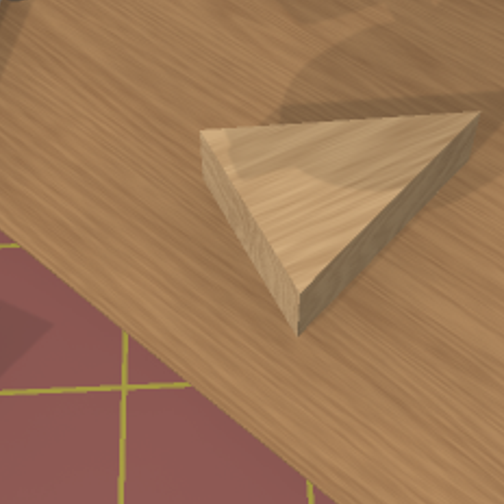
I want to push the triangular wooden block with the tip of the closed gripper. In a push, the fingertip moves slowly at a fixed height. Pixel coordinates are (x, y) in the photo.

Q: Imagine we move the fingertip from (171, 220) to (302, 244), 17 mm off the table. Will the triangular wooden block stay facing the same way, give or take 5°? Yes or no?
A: No
